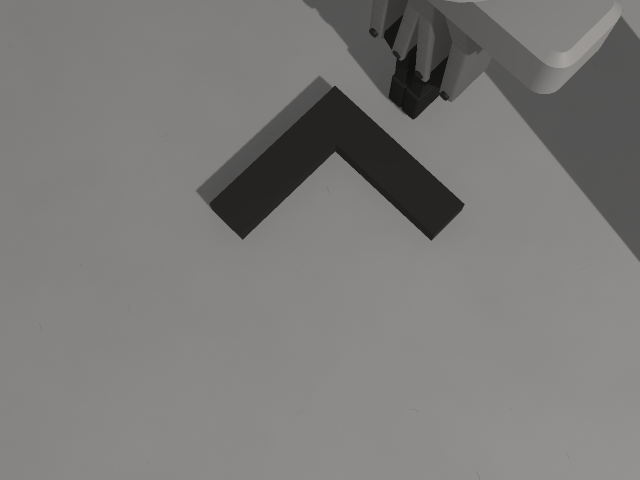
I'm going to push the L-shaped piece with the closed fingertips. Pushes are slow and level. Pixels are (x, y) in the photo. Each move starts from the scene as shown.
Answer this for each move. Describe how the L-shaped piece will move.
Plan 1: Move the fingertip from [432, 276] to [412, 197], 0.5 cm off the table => It slides, and turns counterclockwise by about 20° (seen from above).
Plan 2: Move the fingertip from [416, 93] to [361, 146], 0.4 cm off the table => It slides along with almost no turn.
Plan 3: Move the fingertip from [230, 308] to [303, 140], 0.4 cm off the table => It slides, and turns clockwise by about 35° (seen from above).
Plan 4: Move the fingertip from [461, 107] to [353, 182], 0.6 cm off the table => It slides, and turns clockwise by about 10° (seen from above).
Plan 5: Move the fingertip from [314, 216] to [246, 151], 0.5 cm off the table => It slides, and turns clockwise by about 25° (seen from above).
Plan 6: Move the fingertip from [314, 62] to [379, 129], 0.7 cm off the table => It slides, and turns clockwise by about 30° (seen from above).
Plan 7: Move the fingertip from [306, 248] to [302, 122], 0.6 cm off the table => It slides, and turns clockwise by about 35° (seen from above).
